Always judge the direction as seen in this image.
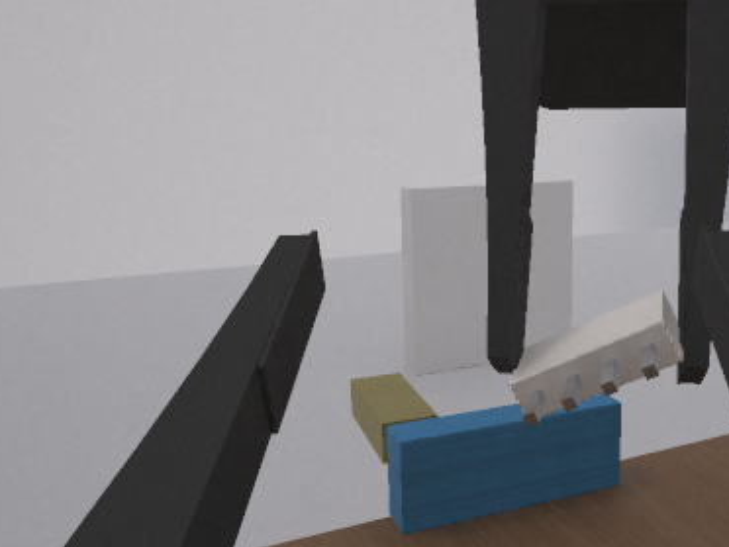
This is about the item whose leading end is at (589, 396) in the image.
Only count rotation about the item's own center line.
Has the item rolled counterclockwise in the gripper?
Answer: Yes

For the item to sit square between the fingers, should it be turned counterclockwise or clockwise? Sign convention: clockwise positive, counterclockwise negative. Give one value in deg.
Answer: 26
